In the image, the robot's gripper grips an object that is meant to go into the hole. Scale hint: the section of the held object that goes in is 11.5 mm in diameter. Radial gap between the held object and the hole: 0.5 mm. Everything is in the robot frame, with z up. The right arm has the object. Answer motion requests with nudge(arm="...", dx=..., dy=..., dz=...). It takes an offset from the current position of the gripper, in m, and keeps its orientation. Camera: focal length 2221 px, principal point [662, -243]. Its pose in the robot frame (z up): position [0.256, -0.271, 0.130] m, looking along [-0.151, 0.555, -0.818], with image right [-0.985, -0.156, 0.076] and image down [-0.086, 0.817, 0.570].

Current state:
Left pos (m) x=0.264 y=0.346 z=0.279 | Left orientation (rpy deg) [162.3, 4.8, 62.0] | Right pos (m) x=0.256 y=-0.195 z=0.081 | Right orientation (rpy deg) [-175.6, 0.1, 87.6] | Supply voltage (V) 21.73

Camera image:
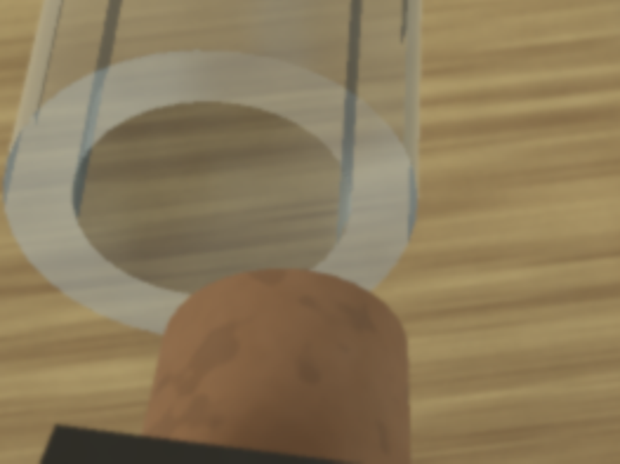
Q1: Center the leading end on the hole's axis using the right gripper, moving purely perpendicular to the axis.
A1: nudge(arm="right", dx=0.004, dy=0.000, dz=0.000)
